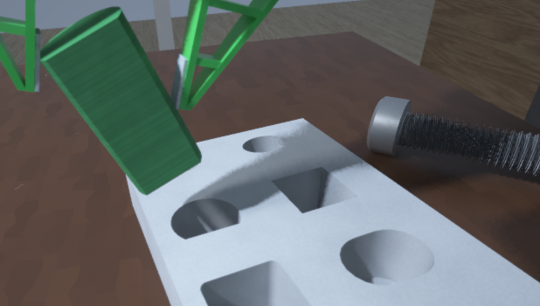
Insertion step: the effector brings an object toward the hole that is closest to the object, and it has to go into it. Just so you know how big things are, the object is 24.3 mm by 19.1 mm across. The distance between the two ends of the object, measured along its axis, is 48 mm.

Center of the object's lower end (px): [168, 168]

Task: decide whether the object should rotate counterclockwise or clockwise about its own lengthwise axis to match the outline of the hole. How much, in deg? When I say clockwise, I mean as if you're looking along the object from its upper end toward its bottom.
1° counterclockwise
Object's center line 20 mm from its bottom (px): [136, 120]
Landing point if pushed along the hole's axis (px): [176, 223]
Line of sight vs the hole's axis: 52°

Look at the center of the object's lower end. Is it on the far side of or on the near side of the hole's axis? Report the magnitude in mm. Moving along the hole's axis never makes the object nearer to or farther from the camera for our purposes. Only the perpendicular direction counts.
1 mm to the near side

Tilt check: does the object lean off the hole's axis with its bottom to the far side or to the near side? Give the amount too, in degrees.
6° to the far side

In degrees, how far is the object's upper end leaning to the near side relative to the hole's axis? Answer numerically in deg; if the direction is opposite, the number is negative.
6

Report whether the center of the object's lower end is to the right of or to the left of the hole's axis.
Left
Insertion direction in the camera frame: [0.05, 0.81, 0.59]

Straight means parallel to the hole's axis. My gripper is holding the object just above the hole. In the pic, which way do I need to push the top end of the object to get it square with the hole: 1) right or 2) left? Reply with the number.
1

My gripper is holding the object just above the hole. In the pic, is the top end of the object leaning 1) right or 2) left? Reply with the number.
2
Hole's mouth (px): [205, 219]
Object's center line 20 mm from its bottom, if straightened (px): [159, 111]
